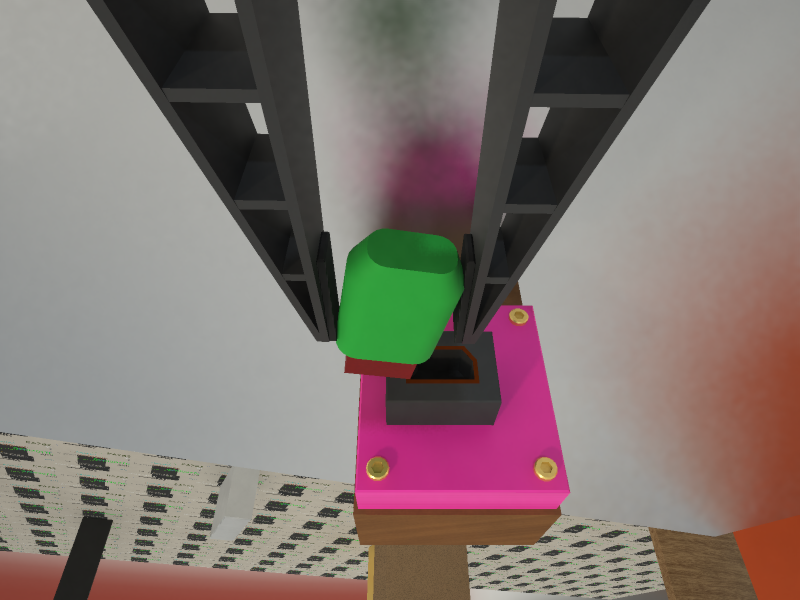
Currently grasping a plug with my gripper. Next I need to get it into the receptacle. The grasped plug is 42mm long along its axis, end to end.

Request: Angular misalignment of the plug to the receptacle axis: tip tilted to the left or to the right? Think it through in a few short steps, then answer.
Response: Tip at (377, 360)
30 mm back along its center line: (400, 290)
If it were straight, that would be at (373, 280)
The difference has a component of 27.0 px to the right
At about 5.15 px/mm, that's 27.0 / 5.15 = 5.2 mm
Its back end leans asin(5.2 / 30) = 10° that way, so its tip points to the left
Answer: Left
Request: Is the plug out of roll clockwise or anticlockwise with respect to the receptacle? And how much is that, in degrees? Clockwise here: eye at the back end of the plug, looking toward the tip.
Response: 1° clockwise
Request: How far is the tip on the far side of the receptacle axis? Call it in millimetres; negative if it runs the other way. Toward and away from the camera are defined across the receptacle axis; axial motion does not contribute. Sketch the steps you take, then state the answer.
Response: Tip at (377, 360), receptacle at (441, 364)
Gap along the axis ≈ 8.1 mm
Pushed straight in, it lands at (378, 377)
Its miss has a component of 16.1 px nearer to the camera
Scale that way ≈ 3.42 px/mm
Offset = 16.1 / 3.42 = 4.7 mm
Answer: -4.7
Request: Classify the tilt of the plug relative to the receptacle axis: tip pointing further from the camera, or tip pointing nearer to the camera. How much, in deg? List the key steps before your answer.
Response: If it were straight, the plug would be seen about 31° from end-on
It's seen about 28° from end-on
Its back end leans 31 - 28 = 3° nearer to the camera, so its tip points further from the camera
Answer: 3° further
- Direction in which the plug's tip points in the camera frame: [-0.18, 0.55, 0.82]
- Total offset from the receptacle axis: 16.6 mm
